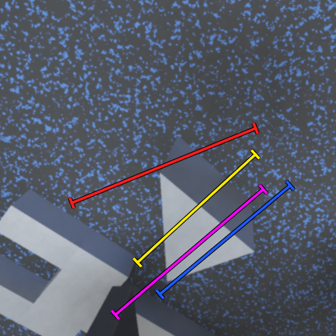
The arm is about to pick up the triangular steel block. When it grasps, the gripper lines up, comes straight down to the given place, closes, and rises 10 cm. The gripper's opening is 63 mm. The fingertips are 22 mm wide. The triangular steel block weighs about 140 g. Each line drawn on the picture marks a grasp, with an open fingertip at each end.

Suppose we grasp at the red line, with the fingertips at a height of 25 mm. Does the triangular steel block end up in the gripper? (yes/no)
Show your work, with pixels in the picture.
Open fingertips: [71, 202] and [255, 128]
Way in: clear.
The fingers overlap it by 8 mm from their tips.
Width at the pads: 9 mm
Once gripped, the pads press on it about 25° from head-on.
Weight: about 140 g
Center of mass: [200, 210], 17 mm horizontally from the middle of where it's gripped
The pads can hold that.
Answer: yes
